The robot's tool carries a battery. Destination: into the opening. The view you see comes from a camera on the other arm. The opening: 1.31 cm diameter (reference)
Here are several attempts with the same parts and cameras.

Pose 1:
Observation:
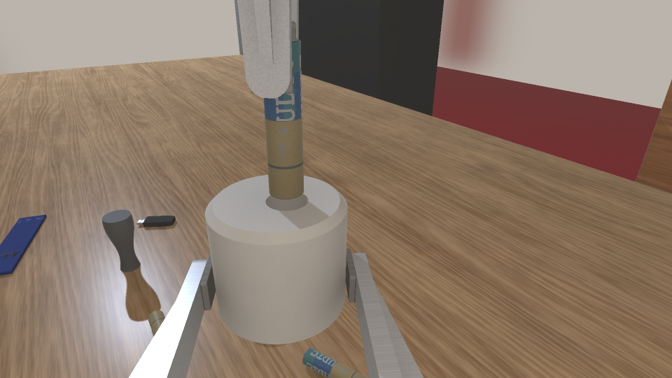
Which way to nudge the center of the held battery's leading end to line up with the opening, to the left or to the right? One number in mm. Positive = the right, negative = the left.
0.0
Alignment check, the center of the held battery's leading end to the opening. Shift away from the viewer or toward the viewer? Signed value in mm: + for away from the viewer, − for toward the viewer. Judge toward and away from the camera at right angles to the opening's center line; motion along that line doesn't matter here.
0.0
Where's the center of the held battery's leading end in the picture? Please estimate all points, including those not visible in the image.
(286, 192)
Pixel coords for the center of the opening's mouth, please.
(287, 200)
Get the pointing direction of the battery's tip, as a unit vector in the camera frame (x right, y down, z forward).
[-0.01, 0.90, 0.44]

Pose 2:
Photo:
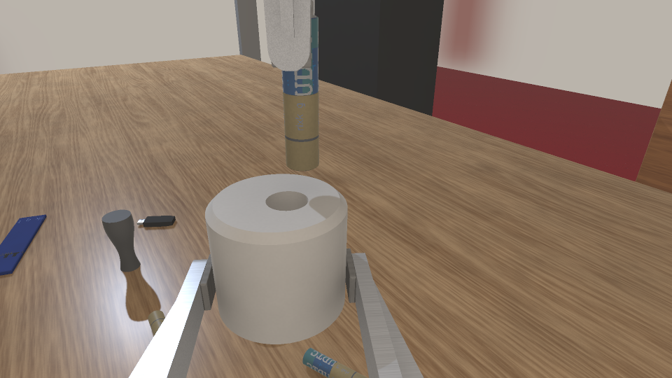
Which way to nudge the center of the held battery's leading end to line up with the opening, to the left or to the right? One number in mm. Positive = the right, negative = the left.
-5.3
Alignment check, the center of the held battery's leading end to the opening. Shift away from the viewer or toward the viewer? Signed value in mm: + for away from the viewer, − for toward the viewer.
-9.2
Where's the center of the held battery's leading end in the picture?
(302, 164)
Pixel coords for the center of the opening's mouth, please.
(287, 200)
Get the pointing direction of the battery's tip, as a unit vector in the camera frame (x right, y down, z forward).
[-0.02, 0.88, 0.47]

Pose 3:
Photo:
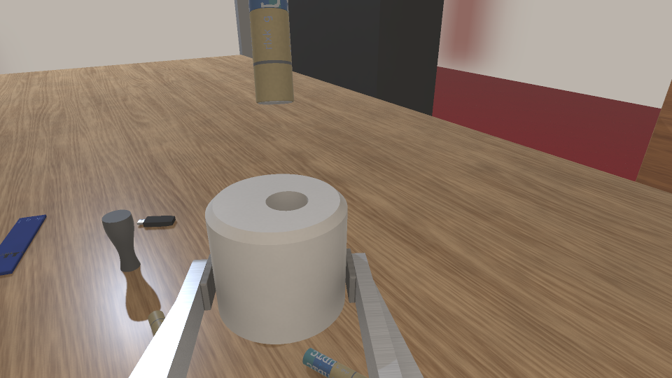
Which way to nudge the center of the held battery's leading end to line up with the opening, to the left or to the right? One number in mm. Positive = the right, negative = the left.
2.0
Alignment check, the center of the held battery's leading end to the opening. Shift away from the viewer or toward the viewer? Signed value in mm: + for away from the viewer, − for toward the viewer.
-1.6
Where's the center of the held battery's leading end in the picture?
(275, 103)
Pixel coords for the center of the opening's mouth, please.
(287, 200)
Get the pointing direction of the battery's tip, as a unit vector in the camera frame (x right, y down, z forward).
[0.05, 0.99, 0.14]

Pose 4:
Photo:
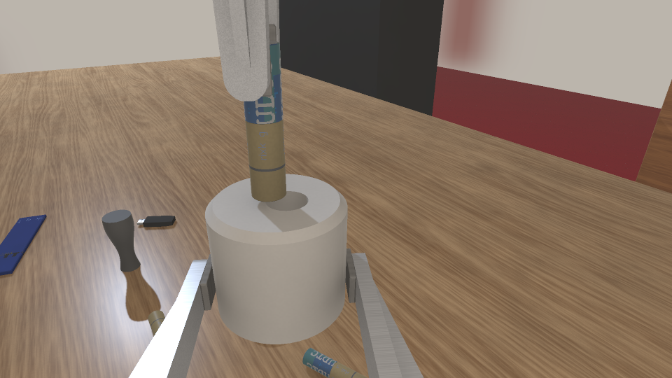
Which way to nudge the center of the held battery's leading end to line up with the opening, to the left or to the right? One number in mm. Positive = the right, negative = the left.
5.3
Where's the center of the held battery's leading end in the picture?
(269, 194)
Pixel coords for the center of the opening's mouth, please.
(287, 200)
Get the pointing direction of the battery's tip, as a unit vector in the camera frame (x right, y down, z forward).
[-0.01, 0.90, 0.44]

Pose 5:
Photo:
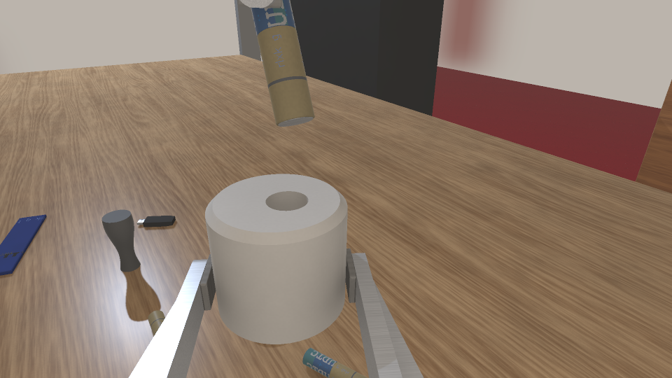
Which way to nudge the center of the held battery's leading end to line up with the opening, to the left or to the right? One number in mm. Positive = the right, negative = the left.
-3.3
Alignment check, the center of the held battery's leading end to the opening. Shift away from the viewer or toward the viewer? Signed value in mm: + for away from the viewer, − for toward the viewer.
6.5
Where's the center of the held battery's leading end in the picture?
(295, 122)
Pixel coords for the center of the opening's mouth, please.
(287, 200)
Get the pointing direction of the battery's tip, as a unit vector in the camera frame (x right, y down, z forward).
[0.21, 0.98, 0.02]

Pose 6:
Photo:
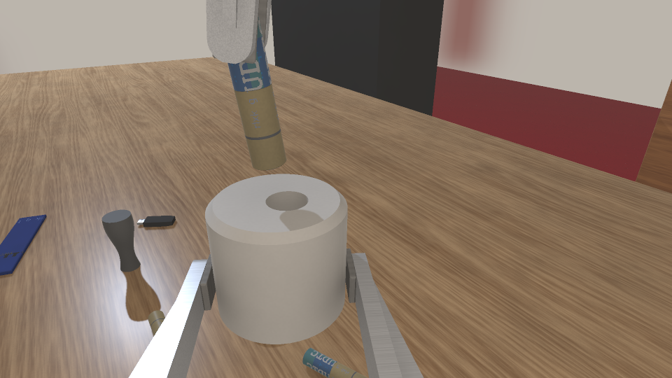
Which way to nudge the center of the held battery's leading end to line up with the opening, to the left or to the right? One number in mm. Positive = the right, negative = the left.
4.6
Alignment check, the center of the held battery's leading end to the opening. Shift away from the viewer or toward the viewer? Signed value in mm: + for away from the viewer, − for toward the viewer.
-4.7
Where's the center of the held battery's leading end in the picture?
(269, 163)
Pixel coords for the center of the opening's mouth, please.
(287, 200)
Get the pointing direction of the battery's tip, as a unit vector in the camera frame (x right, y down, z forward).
[0.12, 0.87, 0.48]

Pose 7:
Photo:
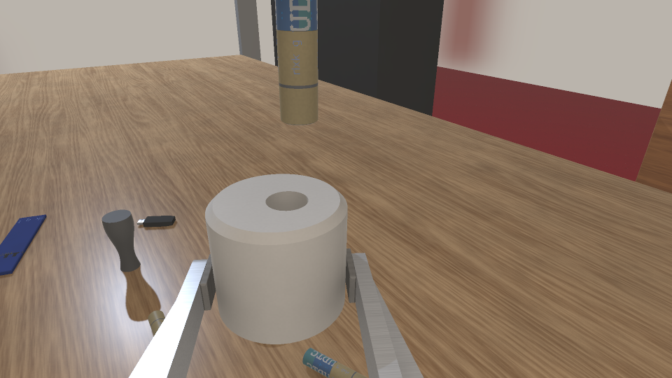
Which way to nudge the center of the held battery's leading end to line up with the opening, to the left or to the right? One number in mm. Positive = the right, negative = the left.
-4.4
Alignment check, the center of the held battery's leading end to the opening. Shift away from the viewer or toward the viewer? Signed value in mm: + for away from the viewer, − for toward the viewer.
0.6
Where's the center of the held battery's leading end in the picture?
(299, 120)
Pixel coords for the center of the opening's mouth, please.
(287, 200)
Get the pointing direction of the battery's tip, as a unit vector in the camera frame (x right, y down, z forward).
[-0.01, 0.90, 0.44]

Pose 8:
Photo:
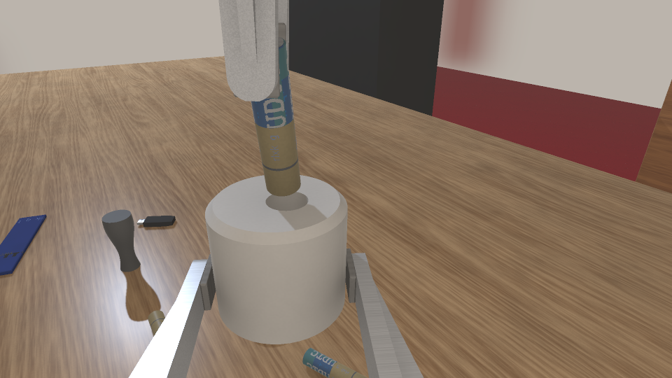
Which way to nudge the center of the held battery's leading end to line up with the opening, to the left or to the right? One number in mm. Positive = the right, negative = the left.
0.8
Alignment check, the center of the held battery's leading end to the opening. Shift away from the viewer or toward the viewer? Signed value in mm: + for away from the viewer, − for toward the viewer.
-1.3
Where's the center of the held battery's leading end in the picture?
(283, 185)
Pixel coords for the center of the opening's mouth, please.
(287, 200)
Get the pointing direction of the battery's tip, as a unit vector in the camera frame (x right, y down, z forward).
[0.02, 0.76, 0.65]
